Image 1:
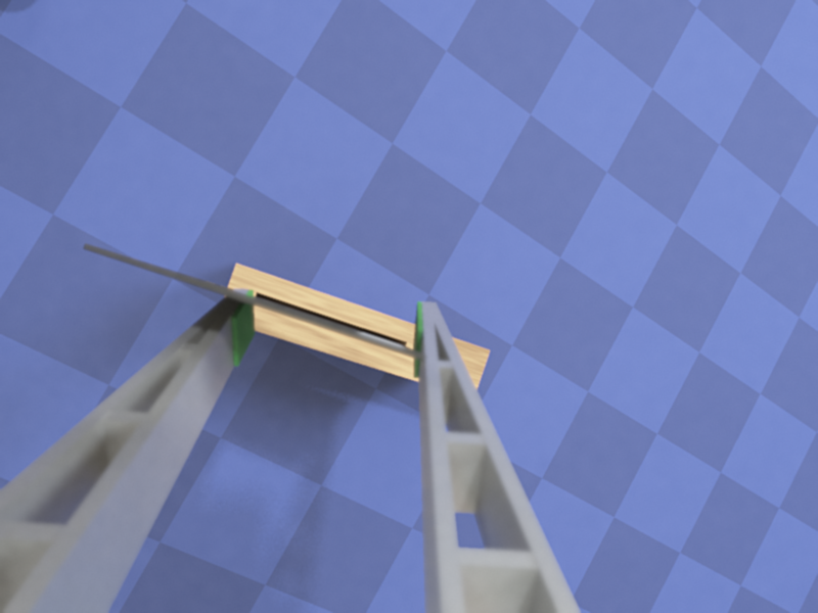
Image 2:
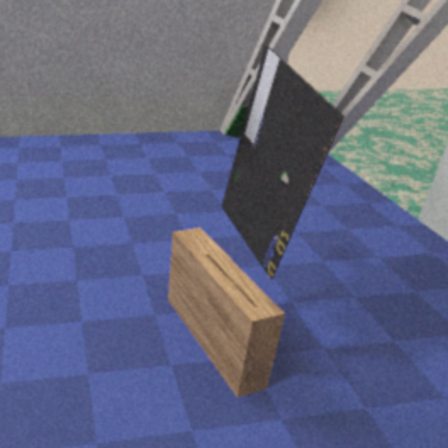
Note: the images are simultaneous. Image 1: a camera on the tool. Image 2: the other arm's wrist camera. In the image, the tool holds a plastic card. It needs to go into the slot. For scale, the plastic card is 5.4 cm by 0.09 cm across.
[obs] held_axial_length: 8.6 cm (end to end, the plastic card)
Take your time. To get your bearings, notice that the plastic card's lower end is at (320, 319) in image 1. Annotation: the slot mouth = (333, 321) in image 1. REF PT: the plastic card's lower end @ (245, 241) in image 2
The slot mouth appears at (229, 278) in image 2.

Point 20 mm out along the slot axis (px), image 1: (343, 327)
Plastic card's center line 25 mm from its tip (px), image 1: (309, 316)
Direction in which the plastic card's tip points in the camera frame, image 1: [-0.04, 0.05, 1.00]
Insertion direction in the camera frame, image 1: [-0.27, -0.07, 0.96]
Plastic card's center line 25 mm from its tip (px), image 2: (258, 203)
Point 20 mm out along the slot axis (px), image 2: (234, 247)
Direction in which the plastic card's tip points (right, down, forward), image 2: [-0.09, 0.64, 0.77]
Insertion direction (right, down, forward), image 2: [-0.03, 0.82, 0.58]
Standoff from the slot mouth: 29 mm
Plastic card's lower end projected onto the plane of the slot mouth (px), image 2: (237, 287)
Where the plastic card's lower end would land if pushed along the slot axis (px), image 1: (309, 312)
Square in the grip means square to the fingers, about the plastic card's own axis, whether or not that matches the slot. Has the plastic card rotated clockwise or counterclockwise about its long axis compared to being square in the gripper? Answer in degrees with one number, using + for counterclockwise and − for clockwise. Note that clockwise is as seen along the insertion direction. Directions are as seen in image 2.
-14
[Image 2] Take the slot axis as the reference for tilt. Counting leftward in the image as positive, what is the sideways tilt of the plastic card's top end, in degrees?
-7°
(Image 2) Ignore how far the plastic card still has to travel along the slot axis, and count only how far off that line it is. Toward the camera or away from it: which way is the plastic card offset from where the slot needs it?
Toward
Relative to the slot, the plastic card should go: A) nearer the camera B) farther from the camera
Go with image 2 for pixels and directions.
B
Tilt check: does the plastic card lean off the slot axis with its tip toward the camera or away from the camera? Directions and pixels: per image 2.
Away
